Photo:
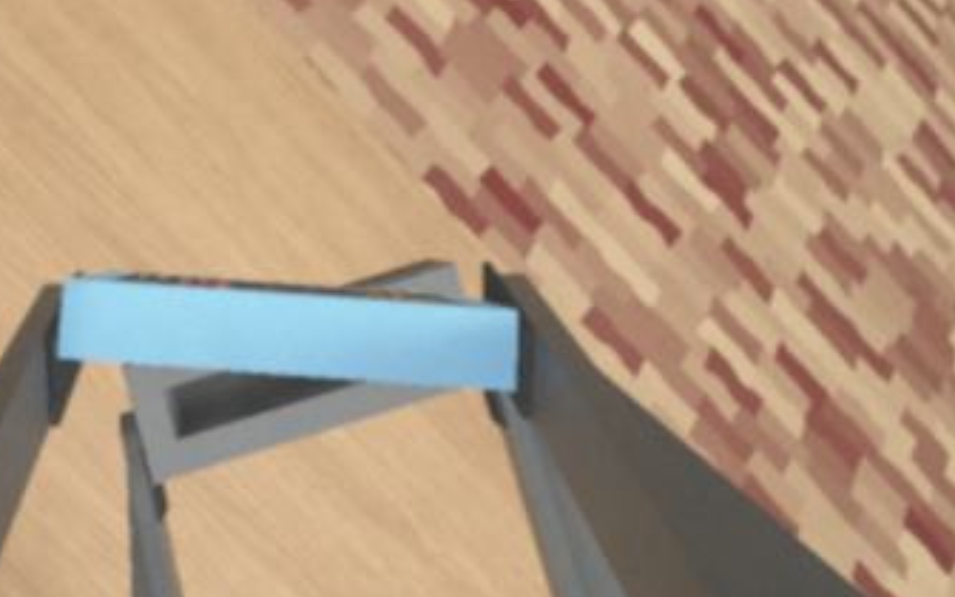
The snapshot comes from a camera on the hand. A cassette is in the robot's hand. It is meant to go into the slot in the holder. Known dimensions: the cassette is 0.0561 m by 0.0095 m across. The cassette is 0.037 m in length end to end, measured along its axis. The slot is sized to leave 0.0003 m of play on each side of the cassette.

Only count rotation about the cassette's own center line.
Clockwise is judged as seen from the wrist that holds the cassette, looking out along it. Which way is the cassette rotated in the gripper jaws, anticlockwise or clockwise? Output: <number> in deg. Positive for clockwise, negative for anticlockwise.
+5
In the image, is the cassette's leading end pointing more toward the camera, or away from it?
away
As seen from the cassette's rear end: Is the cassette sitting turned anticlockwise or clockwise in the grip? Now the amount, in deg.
clockwise, 5°
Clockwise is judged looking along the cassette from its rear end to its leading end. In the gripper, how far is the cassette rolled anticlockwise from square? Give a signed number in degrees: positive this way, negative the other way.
-5
